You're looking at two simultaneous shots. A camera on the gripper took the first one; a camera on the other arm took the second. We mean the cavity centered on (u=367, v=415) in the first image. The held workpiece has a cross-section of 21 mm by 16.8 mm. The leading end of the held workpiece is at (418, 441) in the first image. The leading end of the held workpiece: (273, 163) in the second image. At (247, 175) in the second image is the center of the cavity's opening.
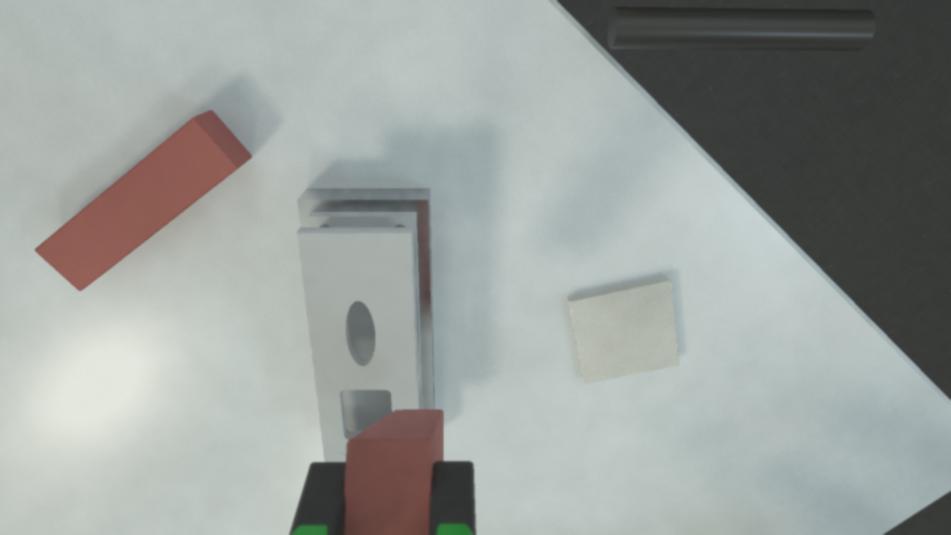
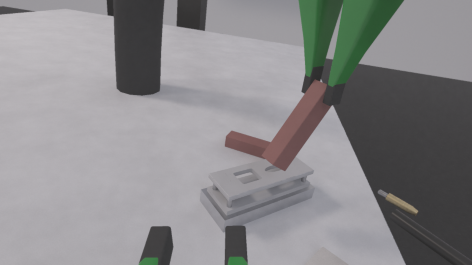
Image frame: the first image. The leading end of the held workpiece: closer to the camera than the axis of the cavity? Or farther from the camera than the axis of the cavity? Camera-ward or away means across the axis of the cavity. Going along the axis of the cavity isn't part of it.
closer

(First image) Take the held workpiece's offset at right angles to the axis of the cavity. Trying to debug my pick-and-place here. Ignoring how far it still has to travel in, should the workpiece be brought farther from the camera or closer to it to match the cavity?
Farther

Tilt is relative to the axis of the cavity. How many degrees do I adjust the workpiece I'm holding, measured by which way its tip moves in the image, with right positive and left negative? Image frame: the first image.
-6°

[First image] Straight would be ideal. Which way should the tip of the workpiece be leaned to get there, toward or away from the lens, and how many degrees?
Toward the lens, 33°
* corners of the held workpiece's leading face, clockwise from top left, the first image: (393, 409), (444, 409), (443, 474), (392, 475)
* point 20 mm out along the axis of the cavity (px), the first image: (358, 452)
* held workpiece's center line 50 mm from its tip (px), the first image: (403, 467)
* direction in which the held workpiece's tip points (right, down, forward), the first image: [-0.01, 0.16, 0.99]
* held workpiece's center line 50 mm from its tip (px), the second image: (305, 117)
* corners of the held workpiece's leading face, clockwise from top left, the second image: (260, 155), (273, 162), (285, 171), (272, 165)
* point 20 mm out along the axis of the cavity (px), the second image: (250, 158)
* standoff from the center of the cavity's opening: 25.3 mm
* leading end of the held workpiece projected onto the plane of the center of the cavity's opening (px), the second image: (268, 186)
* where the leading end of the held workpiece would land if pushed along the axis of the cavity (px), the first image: (422, 395)

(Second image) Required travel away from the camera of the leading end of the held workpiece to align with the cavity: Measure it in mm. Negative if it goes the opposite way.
9.2

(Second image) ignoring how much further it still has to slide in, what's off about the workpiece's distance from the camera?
it's too close
